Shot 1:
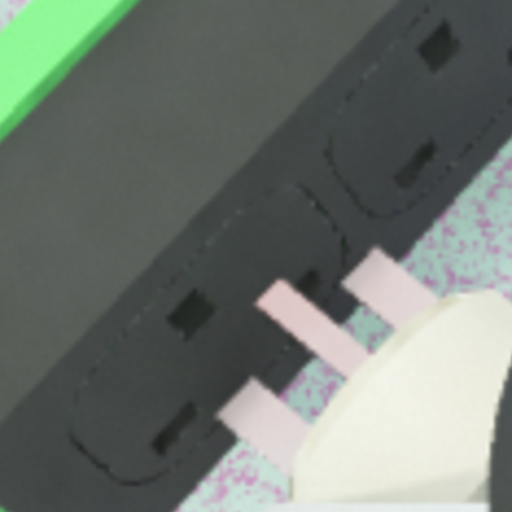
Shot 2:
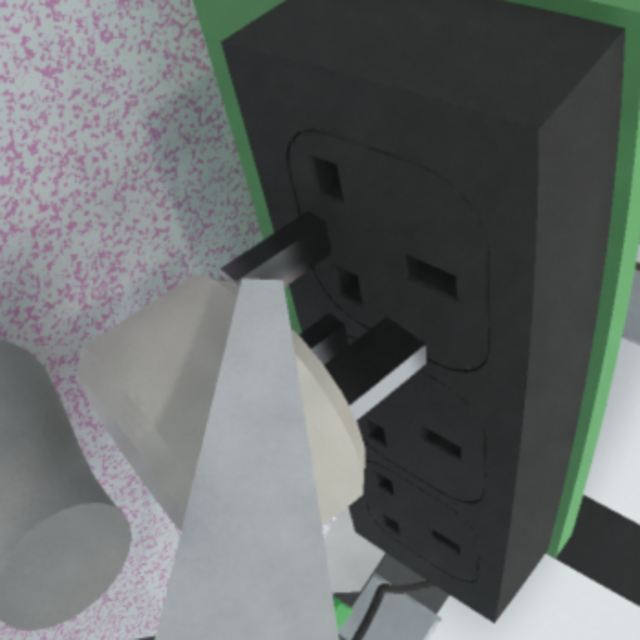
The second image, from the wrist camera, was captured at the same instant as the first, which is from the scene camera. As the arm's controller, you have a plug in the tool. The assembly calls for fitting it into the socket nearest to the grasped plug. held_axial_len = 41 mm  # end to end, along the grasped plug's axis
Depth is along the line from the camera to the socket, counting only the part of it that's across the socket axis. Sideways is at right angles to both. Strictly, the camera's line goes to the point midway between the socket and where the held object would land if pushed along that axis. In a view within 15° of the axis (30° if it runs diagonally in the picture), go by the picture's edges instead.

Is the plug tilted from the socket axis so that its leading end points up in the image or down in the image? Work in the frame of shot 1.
Up

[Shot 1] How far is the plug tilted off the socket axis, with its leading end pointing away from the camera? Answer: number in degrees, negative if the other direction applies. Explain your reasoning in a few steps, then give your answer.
If it were straight, the plug would be seen about 63° from end-on
It's seen about 72° from end-on
Its back end leans 72 - 63 = 9° farther from the camera, so its leading end points closer to the camera
Answer: -9

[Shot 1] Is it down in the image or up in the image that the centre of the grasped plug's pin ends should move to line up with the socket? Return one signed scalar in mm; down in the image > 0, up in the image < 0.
7.2
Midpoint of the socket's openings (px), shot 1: (213, 336)
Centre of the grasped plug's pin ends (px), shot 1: (283, 312)
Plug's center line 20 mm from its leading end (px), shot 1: (402, 411)
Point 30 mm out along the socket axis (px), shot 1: (389, 471)
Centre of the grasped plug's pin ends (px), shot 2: (373, 312)
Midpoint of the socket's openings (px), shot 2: (387, 258)
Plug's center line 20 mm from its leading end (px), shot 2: (269, 390)
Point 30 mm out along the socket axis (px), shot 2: (247, 397)
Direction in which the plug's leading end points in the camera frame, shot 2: [0.79, -0.51, 0.34]
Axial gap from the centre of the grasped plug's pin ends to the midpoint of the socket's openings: 4.9 mm
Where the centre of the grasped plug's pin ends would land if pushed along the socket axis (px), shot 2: (392, 292)
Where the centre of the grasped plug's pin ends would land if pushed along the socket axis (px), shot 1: (254, 291)

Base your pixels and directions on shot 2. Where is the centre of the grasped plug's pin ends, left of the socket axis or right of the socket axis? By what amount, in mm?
4.1 mm right

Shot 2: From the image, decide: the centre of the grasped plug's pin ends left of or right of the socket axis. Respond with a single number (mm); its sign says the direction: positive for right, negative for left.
4.1

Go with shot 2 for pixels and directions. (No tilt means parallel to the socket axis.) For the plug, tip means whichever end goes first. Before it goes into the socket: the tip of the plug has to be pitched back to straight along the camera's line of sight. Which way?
Away from the lens

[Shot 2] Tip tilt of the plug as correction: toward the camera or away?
As correction, the tip should be tilted 4° away from the camera.
